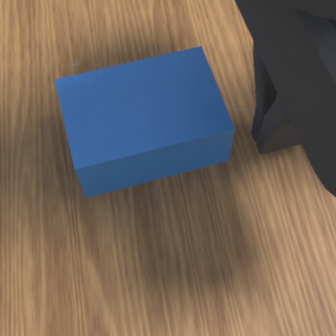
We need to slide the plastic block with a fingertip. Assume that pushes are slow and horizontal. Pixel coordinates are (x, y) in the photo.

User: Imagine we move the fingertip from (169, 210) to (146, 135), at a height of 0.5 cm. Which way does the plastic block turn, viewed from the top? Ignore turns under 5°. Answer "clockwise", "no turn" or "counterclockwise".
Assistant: no turn
